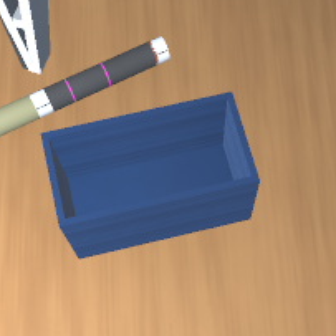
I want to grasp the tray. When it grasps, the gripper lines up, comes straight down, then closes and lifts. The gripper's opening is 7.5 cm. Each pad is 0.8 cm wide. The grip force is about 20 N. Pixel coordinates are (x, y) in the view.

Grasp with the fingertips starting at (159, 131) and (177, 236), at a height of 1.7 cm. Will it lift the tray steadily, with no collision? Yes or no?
Yes
